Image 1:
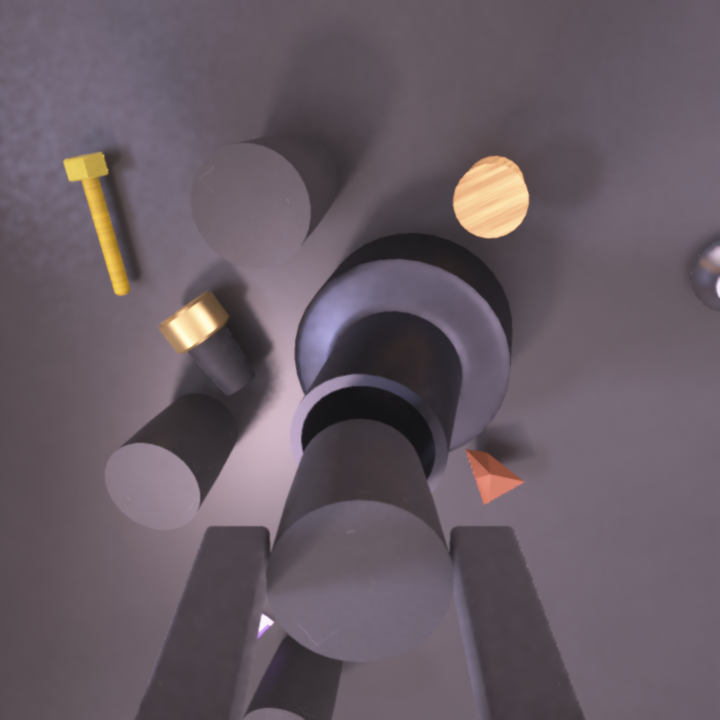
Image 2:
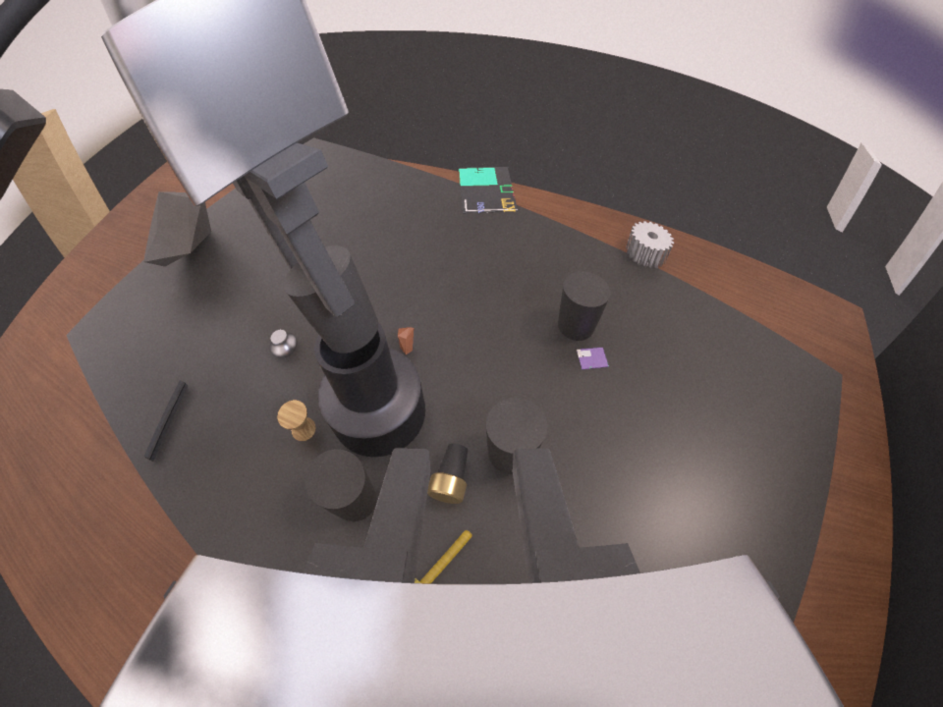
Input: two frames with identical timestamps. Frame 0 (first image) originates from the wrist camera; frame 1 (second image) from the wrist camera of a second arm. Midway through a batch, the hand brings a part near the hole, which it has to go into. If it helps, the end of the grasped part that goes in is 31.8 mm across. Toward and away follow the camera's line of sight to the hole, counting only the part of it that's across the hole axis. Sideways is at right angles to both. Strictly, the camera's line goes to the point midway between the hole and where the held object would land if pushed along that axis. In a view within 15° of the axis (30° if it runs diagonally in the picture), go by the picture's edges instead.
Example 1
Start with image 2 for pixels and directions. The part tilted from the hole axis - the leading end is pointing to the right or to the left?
right

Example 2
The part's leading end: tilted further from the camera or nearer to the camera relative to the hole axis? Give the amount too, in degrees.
nearer, 10°

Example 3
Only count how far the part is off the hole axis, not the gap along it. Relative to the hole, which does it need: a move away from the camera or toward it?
toward

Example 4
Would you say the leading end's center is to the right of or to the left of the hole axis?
right
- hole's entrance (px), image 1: [367, 447]
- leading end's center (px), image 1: [359, 475]
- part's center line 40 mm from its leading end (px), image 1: [359, 578]
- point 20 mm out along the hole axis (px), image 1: [348, 494]
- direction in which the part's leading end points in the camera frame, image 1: [0.00, -0.31, 0.95]
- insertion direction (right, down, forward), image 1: [0.20, -0.40, 0.89]
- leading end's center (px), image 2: [352, 331]
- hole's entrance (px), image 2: [349, 342]
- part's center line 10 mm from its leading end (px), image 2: [344, 317]
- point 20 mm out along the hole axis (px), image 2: [339, 318]
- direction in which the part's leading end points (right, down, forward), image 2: [0.21, 0.62, 0.75]
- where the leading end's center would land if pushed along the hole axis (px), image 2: [355, 339]
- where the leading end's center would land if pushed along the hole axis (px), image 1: [365, 460]

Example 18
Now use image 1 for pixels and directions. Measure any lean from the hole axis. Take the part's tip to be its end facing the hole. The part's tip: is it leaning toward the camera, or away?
away

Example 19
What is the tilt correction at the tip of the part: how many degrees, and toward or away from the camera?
9° toward the camera
